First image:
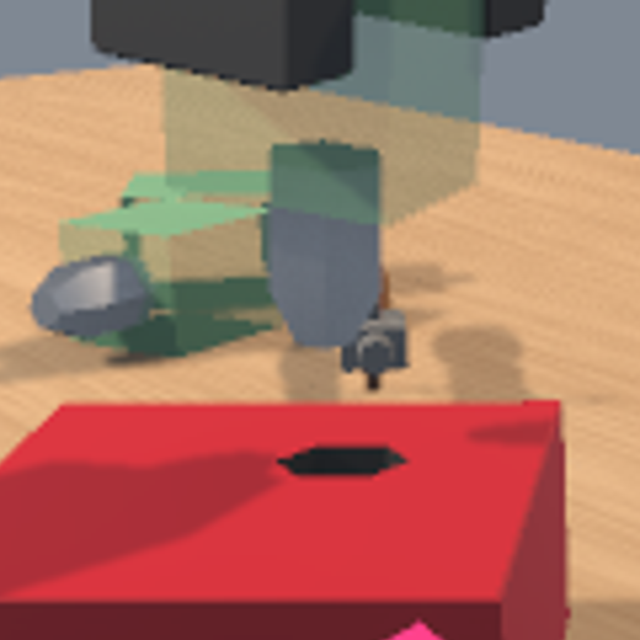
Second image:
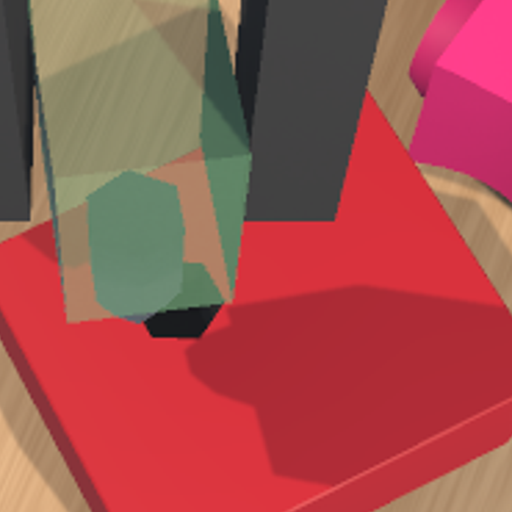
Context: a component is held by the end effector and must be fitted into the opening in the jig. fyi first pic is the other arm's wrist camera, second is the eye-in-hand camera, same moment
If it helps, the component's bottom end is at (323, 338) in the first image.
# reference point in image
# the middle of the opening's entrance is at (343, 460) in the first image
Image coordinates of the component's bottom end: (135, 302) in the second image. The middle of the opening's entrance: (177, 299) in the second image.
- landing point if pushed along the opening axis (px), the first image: (330, 439)
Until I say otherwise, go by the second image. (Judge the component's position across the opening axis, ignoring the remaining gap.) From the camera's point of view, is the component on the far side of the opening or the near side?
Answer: The near side
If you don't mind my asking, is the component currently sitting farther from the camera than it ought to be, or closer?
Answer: closer
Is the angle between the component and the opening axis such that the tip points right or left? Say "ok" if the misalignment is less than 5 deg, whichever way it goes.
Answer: ok
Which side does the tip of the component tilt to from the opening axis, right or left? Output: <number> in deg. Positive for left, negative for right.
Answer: 2
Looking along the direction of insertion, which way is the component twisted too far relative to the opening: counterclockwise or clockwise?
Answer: clockwise
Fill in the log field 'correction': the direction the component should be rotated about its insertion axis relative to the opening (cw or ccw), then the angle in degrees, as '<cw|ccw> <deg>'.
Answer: ccw 19
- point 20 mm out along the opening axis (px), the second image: (177, 230)
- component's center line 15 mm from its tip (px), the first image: (324, 202)
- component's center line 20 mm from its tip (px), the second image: (135, 212)
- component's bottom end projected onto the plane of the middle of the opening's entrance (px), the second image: (137, 338)
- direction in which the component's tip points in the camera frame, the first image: [-0.07, 0.90, 0.43]
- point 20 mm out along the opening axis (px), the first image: (330, 274)
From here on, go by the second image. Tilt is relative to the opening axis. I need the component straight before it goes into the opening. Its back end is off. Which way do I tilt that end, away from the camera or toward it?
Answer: Toward the camera.
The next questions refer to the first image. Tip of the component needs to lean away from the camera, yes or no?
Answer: No
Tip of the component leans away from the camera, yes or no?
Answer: Yes
